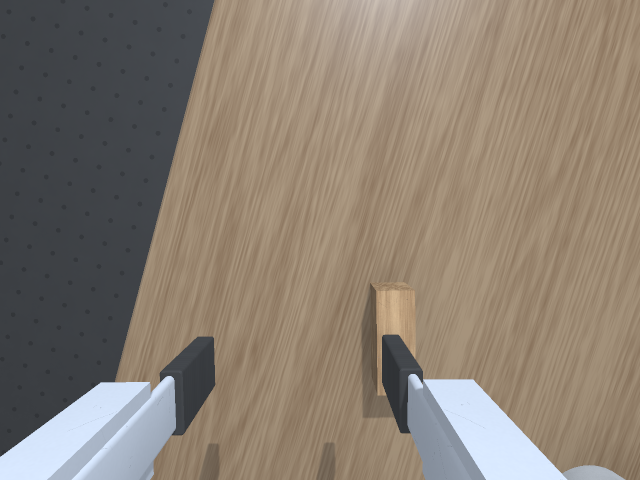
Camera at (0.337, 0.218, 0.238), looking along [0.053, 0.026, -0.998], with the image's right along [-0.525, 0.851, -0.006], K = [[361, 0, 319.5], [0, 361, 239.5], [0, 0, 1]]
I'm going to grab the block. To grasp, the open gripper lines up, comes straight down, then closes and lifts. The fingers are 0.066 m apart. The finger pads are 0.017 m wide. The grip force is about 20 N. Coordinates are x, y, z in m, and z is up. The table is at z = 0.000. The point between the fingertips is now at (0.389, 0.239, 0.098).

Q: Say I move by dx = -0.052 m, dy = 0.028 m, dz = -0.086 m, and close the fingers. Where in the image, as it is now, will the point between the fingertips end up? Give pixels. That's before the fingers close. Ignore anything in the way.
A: (389, 261)

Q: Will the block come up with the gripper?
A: No

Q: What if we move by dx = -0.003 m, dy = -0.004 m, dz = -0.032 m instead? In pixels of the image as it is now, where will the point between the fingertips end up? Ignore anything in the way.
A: (298, 324)

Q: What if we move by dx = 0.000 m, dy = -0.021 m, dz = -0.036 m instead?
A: (267, 310)

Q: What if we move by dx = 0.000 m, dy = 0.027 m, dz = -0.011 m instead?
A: (353, 382)

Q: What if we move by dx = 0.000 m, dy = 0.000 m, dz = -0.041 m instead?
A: (303, 329)
